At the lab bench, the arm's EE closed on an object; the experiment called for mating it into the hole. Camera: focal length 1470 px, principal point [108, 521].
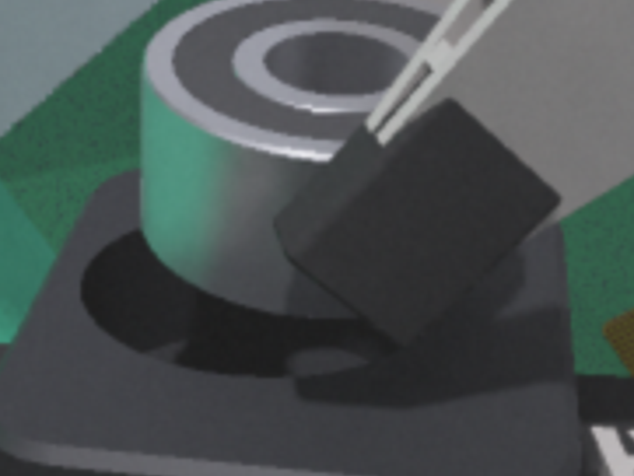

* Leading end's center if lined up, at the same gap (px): [262, 220]
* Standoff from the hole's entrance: 6.7 mm
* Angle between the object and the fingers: 41°
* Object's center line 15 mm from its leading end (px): [337, 63]
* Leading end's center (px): [320, 217]
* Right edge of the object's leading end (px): [502, 228]
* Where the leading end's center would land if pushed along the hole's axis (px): [315, 281]
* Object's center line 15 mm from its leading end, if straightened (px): [332, 57]
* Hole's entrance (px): [259, 284]
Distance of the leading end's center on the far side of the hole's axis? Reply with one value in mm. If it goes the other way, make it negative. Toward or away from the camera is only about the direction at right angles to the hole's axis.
1.1
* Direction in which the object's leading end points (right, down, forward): [0.00, 0.74, 0.67]
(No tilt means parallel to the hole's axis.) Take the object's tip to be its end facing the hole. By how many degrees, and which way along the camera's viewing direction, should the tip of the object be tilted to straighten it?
5° toward the camera
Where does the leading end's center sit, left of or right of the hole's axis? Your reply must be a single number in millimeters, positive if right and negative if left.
5.3
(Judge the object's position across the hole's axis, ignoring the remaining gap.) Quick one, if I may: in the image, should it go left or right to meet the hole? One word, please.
left
